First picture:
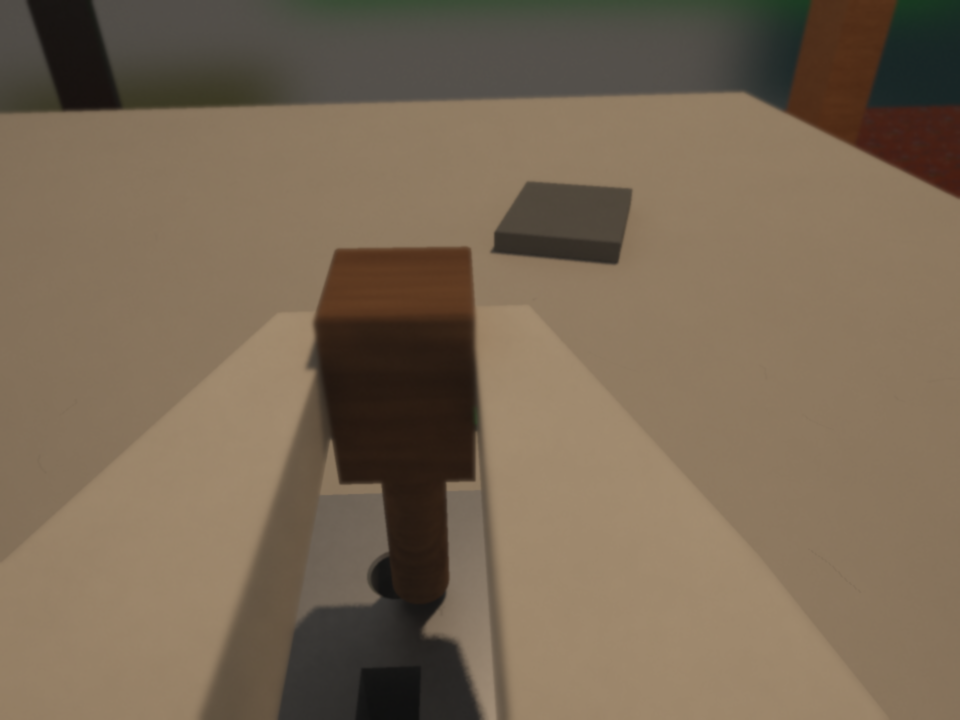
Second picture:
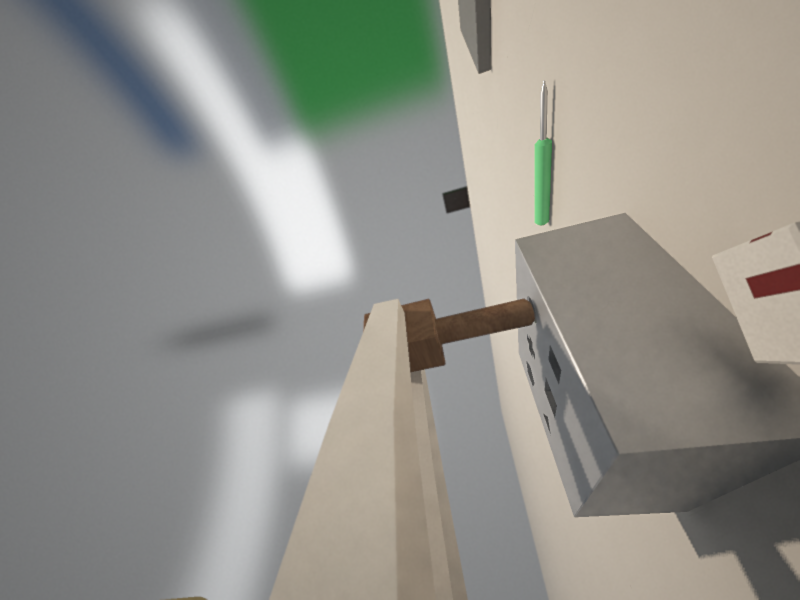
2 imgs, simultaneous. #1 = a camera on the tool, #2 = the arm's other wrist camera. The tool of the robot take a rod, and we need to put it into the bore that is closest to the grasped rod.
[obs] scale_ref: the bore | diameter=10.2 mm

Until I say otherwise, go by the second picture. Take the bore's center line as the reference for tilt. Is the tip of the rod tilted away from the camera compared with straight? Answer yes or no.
yes
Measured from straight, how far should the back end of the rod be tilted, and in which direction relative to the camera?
2°, away from the camera
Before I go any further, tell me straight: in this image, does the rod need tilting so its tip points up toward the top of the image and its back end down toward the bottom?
No
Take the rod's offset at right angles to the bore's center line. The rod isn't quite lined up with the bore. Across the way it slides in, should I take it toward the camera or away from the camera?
away
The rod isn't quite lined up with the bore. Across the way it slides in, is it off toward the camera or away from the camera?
toward
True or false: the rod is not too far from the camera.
True
